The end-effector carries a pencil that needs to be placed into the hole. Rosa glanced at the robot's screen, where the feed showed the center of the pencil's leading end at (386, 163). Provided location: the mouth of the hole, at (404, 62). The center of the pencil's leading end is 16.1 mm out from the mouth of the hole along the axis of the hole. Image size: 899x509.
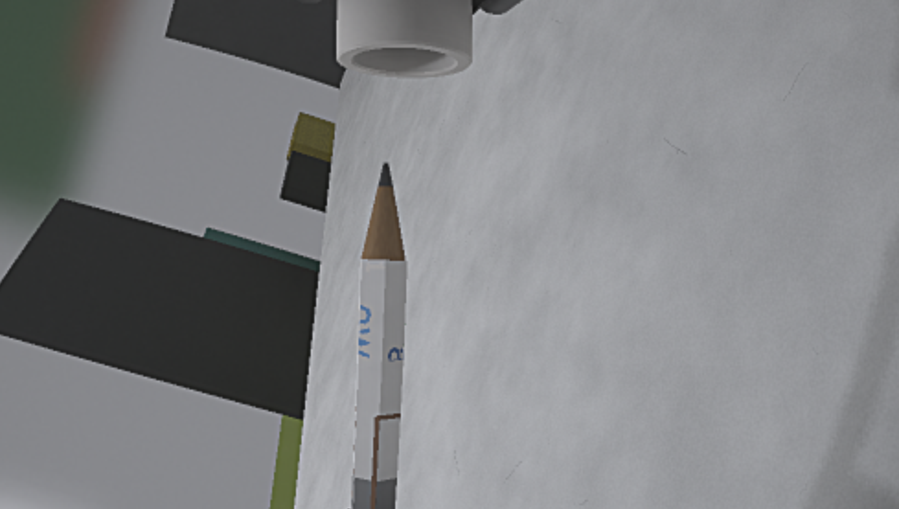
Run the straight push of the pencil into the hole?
Yes. It's lined up and straight, so slide it straight in.

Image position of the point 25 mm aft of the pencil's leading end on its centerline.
(381, 326)

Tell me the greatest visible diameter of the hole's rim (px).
102

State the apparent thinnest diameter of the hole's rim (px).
26

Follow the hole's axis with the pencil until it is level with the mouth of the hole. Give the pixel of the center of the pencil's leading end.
(388, 61)

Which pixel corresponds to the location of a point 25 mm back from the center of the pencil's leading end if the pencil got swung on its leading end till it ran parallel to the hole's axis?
(381, 326)
